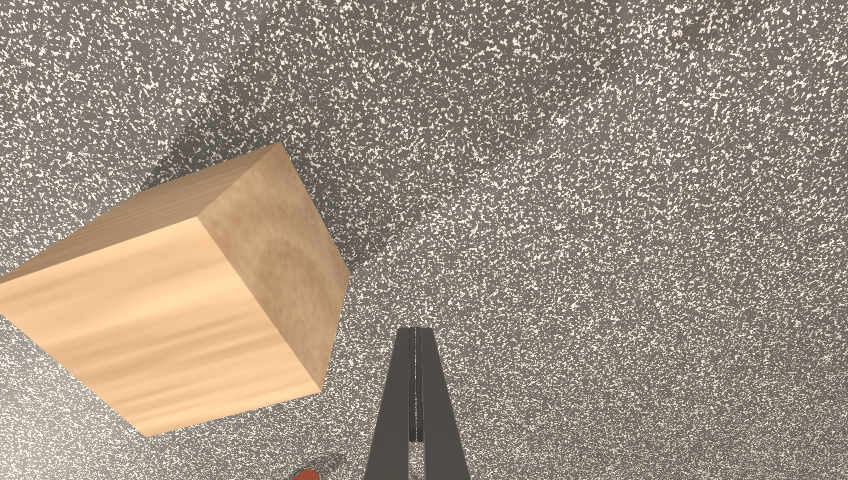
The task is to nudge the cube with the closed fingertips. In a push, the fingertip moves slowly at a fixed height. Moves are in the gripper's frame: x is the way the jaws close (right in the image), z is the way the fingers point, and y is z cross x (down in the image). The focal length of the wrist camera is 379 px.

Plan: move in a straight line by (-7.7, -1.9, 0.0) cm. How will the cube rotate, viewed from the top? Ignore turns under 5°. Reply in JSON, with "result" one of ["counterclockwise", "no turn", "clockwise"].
{"result": "counterclockwise"}
